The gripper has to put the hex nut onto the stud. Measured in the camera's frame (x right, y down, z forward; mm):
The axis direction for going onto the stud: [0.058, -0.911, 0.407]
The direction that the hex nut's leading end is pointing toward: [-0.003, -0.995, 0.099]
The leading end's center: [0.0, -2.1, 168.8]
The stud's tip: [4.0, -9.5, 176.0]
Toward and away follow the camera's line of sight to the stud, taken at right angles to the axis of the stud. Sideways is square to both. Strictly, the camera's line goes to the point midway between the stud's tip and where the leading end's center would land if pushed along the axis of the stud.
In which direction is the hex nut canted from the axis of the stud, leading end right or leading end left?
Left
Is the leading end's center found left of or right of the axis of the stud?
Left
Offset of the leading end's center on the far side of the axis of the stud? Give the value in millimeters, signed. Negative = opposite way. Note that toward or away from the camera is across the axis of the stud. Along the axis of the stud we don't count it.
-3
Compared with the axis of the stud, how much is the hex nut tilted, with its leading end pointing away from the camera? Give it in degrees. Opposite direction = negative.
-18
